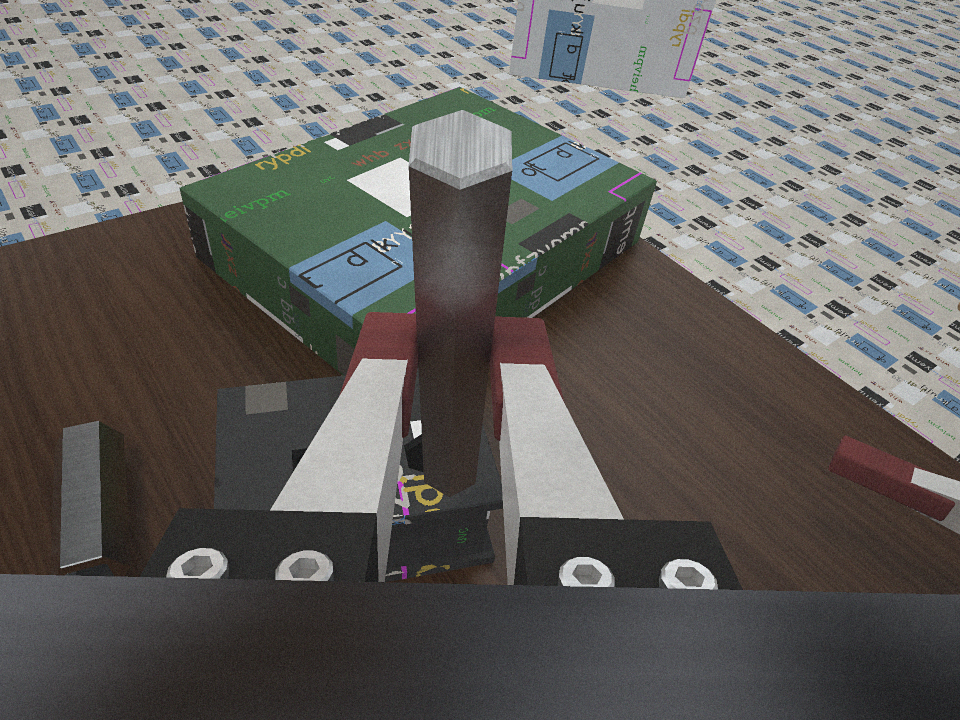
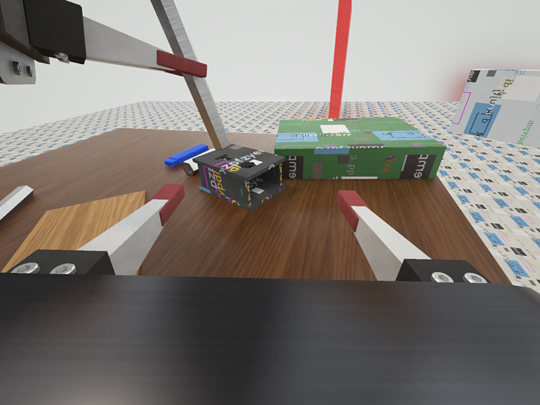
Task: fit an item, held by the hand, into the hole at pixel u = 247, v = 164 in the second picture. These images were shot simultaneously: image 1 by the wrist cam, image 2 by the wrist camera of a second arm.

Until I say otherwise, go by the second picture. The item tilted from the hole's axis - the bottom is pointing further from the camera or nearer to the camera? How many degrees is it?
4 degrees further

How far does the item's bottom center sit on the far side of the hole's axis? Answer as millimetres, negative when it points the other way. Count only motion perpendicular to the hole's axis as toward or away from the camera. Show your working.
The second picture: bottom at (223, 146), hole at (247, 164)
The first picture: bottom at (450, 470), hole at (430, 453)
Let g be the gap along the axis, d the offset away from the second picture's camera, and s the offset to the right in the second picture
s ≈ -17.7 mm
In the second picture it looks 15.3 mm out along the axis: 0.92 g + 0.39 d + 0.02 s = 15.3
In the first picture it looks 4.8 mm across the axis (right is positive): -0.89 d + 0.45 s = 4.8
Solving: g = 23.1 mm, d = -14.3 mm
Answer: -14.3

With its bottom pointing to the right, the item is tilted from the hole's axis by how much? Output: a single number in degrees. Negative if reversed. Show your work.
Bottom at (223, 146)
50 mm back along its center line: (193, 75)
If it were straight, that would be at (211, 71)
The difference has a component of 17.4 px to the left
At about 1.59 px/mm, that's 17.4 / 1.59 = 10.9 mm
Its top leans asin(10.9 / 50) = 13° that way, so its bottom points to the right
Answer: 13

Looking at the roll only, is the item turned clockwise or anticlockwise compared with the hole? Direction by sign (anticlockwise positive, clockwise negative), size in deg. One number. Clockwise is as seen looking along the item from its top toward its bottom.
-14

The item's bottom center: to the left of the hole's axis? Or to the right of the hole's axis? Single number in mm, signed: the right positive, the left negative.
-17.7

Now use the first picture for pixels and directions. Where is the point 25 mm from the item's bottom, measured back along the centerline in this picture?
(451, 420)

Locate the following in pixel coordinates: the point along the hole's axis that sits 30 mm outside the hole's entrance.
(435, 378)

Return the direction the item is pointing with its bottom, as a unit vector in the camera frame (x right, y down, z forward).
[-0.05, 0.54, 0.84]

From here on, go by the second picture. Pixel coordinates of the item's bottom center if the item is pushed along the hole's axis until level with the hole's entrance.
(227, 173)

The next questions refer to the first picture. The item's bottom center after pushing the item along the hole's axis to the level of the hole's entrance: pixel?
(444, 524)

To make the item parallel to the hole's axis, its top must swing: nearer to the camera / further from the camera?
Further
